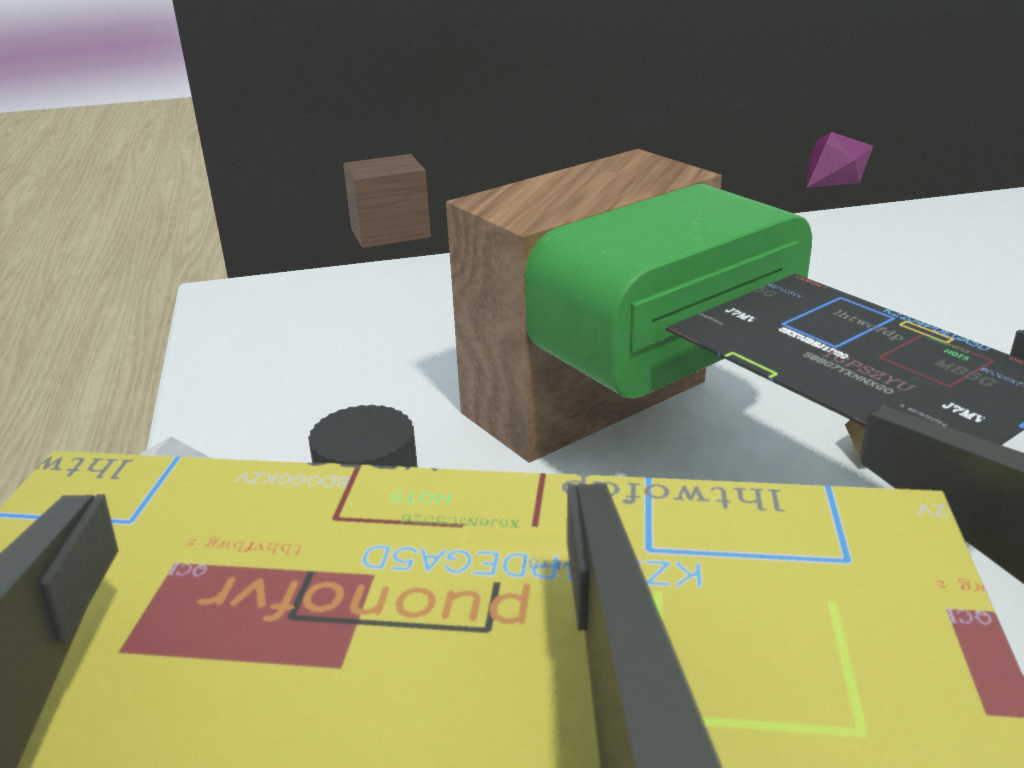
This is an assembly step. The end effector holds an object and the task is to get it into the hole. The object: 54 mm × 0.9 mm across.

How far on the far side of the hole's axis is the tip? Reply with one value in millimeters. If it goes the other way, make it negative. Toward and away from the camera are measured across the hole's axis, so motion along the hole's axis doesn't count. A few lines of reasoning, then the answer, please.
Tip at (733, 300), hole at (720, 294)
Gap along the axis ≈ 4.9 mm
Pushed straight in, it lands at (720, 294)
Its miss has a component of 0.1 px nearer to the camera
Scale that way ≈ 2.07 px/mm
Offset = 0.1 / 2.07 = 0.0 mm
Answer: 0.0
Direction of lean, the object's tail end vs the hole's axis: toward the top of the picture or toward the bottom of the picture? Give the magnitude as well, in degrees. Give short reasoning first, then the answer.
Tip at (733, 300)
50 mm back along its center line: (886, 365)
If it were straight, that would be at (886, 366)
The difference has a component of 0.8 px toward the top of the picture
At about 4.09 px/mm, that's 0.8 / 4.09 = 0.2 mm
Its tail end leans asin(0.2 / 50) = 0° that way
Answer: 0°
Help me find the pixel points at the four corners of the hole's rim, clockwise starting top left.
(654, 318), (780, 268), (779, 272), (653, 323)
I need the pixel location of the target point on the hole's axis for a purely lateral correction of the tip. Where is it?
(733, 300)
